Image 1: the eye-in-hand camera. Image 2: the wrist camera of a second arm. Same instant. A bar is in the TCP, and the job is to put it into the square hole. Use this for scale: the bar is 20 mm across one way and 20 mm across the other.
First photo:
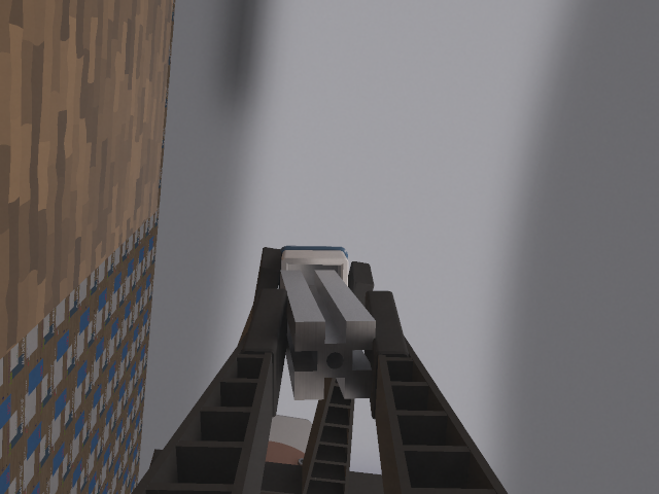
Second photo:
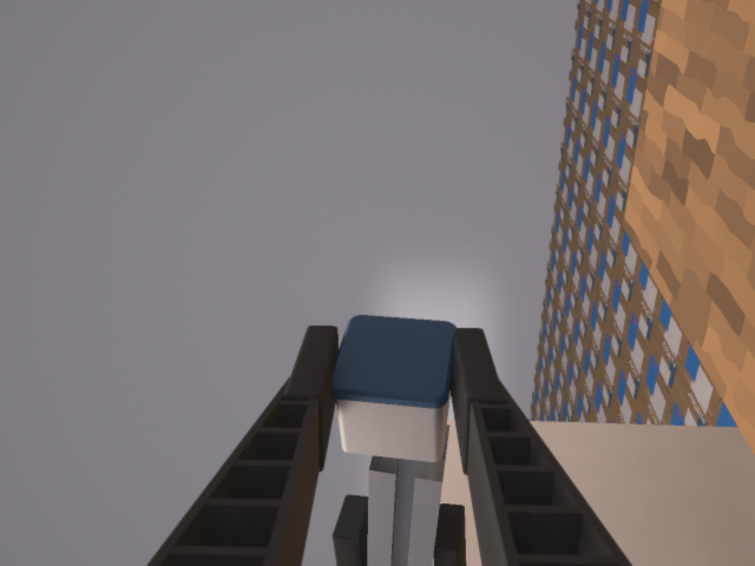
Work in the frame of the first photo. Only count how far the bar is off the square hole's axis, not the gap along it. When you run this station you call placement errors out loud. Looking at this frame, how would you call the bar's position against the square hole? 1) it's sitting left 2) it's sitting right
1
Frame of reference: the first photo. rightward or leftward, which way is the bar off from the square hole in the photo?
leftward
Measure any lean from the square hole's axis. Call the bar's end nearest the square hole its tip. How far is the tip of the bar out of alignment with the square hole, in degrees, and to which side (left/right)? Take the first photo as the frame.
5 degrees, left
